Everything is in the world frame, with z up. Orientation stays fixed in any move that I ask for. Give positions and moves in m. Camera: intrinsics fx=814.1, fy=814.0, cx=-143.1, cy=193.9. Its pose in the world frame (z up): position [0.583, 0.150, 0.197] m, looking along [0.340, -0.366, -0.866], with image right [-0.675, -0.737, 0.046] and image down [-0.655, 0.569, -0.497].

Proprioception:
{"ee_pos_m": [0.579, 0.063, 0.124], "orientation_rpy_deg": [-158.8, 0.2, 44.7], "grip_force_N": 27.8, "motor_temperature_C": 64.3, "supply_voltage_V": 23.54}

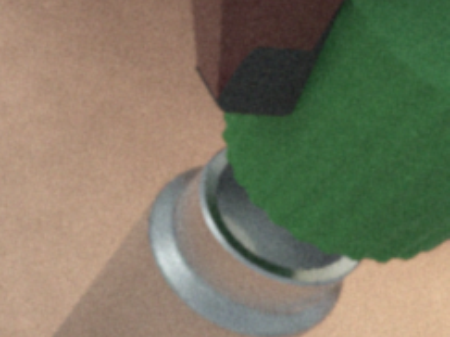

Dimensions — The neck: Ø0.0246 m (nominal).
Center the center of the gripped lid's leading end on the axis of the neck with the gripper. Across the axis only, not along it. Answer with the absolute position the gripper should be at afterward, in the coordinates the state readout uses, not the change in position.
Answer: [0.579, 0.063, 0.124]
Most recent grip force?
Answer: 27.8 N
